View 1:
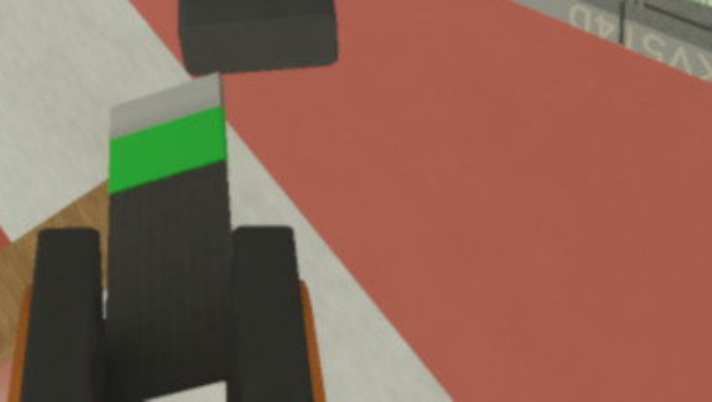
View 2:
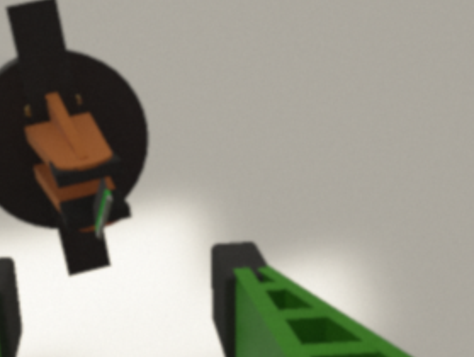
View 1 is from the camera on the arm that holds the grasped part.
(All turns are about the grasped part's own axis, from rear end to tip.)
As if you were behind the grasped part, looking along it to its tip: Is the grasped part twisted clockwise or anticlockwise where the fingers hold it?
anticlockwise
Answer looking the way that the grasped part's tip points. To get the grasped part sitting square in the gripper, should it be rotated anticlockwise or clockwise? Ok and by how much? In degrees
25 degrees clockwise
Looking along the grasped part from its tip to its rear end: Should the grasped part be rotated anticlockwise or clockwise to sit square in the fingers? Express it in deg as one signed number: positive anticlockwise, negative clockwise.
25
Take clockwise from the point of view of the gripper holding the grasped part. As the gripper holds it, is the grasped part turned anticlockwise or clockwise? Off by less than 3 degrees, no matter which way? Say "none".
anticlockwise
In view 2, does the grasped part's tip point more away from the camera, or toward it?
toward
